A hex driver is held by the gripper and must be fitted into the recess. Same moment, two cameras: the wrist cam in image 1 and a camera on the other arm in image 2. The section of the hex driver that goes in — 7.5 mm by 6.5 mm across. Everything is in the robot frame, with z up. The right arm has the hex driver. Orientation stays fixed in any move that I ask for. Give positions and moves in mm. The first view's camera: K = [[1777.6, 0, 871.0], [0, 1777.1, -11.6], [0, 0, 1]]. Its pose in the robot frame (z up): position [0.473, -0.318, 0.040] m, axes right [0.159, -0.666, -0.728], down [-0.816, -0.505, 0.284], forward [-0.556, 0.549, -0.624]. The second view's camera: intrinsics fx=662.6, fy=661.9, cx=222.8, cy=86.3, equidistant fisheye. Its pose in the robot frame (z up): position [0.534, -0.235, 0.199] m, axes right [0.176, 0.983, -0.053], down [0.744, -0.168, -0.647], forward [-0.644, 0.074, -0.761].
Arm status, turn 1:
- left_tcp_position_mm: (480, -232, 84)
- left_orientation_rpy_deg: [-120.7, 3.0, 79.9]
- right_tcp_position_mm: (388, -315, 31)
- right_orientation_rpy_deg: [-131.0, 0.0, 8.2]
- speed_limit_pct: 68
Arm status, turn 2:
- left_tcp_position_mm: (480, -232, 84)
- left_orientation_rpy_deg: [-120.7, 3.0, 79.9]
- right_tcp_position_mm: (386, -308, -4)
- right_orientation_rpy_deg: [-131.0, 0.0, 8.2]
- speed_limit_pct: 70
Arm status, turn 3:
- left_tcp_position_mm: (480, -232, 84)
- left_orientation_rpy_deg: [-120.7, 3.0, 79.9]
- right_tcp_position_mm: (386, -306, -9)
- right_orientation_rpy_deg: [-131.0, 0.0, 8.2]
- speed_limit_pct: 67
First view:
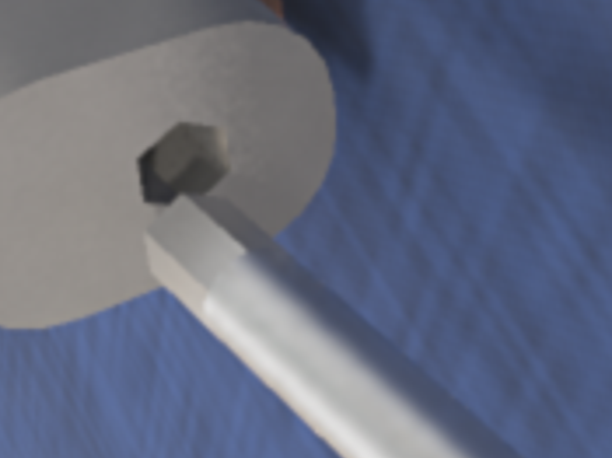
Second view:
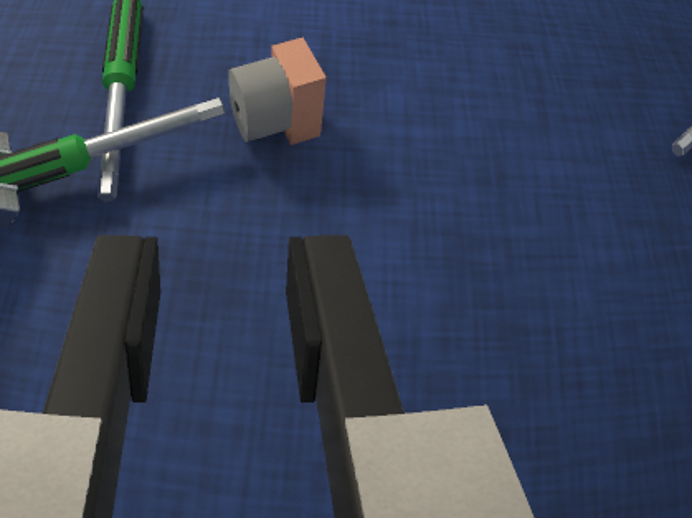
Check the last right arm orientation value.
[-131.0, 0.0, 8.2]
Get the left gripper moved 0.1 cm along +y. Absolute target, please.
(480, -231, 84)
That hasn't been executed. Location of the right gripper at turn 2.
(386, -308, -4)
